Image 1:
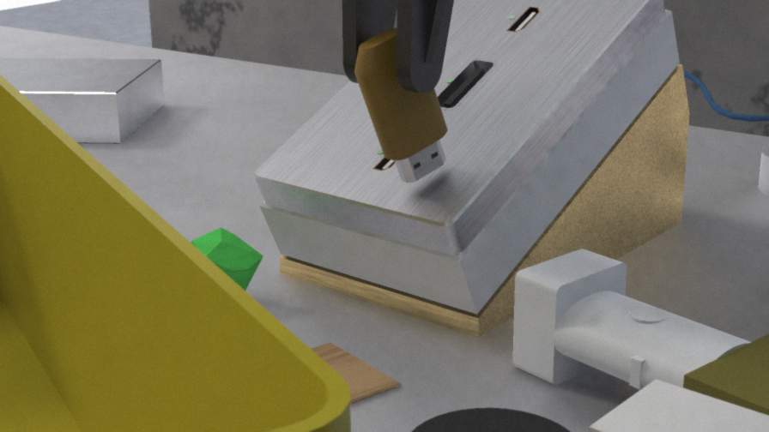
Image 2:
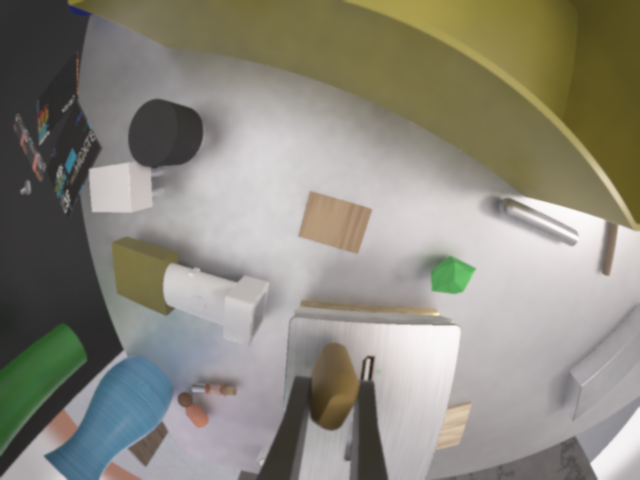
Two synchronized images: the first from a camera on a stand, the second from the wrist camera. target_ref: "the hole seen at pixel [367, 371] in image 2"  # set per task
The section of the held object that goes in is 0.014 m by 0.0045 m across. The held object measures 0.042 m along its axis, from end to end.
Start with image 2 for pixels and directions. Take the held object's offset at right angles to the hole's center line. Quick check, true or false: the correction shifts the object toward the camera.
False
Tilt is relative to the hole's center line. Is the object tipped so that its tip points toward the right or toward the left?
Its tip points toward the left.
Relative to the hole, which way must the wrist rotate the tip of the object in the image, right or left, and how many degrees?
Right, 6 degrees
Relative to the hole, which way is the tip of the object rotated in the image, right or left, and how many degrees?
Left, 6 degrees
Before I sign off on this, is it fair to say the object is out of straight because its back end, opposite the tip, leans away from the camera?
Yes
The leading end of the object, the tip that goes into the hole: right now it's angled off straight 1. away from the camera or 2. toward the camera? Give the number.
2
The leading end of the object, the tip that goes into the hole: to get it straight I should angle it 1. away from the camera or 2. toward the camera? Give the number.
1
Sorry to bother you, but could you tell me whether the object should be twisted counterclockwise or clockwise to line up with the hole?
Counterclockwise
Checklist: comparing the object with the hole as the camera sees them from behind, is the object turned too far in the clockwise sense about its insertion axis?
Yes
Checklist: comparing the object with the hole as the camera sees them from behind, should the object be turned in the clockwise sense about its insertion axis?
No
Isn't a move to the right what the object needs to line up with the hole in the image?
Yes
